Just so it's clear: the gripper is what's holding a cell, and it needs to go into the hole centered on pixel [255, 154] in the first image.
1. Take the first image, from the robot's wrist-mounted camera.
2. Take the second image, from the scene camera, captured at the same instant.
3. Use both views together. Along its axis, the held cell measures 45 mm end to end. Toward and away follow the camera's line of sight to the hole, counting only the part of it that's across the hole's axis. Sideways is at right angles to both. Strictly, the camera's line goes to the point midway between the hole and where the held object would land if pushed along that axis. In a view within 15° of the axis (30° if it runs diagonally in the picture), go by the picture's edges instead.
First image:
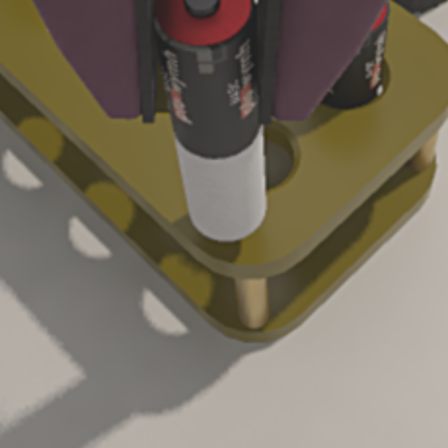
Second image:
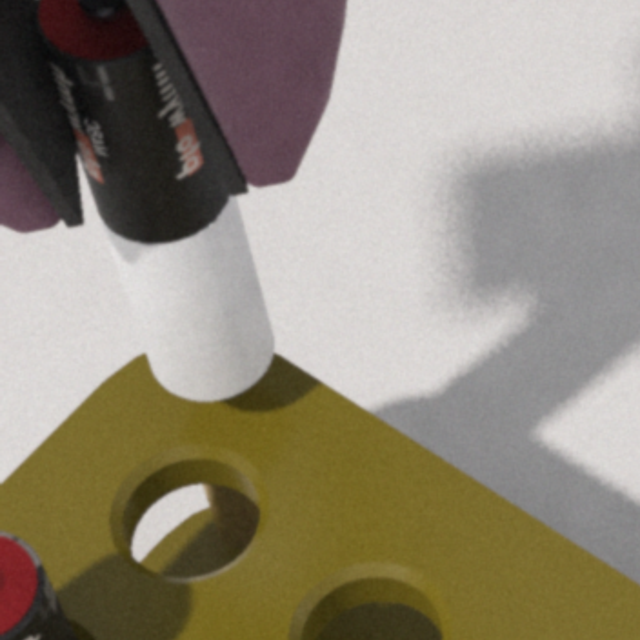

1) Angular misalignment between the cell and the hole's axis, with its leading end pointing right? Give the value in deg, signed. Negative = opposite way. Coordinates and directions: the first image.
0
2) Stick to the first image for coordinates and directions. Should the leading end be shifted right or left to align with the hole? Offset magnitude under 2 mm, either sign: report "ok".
right
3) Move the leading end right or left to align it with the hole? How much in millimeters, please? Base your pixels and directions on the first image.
4.6 mm right
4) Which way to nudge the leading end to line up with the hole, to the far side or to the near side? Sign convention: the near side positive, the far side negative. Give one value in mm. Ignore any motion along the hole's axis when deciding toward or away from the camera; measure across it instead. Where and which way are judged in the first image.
-11.3
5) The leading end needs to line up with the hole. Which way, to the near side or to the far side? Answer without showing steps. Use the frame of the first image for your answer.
far side
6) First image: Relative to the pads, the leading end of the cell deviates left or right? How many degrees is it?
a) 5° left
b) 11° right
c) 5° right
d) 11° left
c
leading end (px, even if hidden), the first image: (227, 207)
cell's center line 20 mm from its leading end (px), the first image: (218, 131)
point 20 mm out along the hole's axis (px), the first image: (250, 78)
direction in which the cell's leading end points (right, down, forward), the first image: [0.10, 0.51, 0.85]
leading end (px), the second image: (213, 351)
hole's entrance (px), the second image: (189, 512)
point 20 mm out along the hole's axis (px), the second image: (143, 382)
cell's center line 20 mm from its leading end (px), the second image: (169, 209)
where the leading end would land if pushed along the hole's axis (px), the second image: (225, 390)
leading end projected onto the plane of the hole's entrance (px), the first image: (229, 226)
